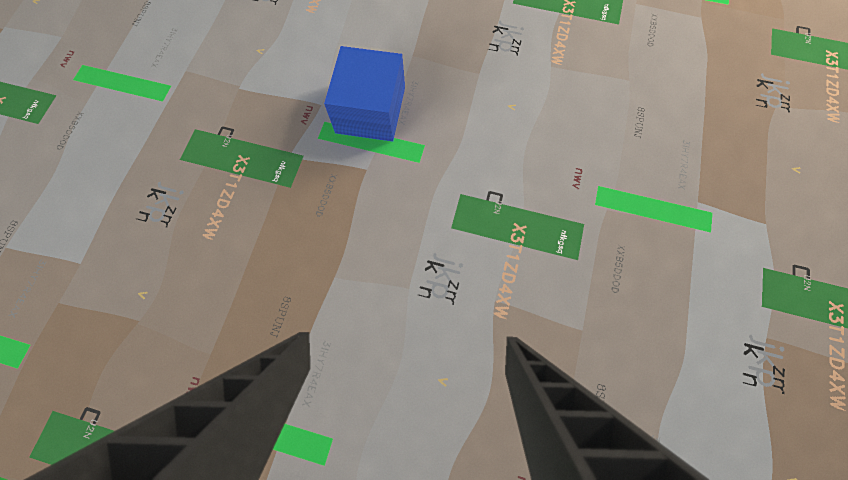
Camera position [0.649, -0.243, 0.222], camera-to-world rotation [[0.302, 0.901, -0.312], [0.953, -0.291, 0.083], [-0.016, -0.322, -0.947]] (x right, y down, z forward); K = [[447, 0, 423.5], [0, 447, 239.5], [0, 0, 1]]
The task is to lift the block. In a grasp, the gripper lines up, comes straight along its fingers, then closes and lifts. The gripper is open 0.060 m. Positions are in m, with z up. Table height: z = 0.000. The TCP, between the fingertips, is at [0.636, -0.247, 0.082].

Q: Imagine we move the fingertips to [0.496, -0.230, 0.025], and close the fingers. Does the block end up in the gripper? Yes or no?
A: Yes
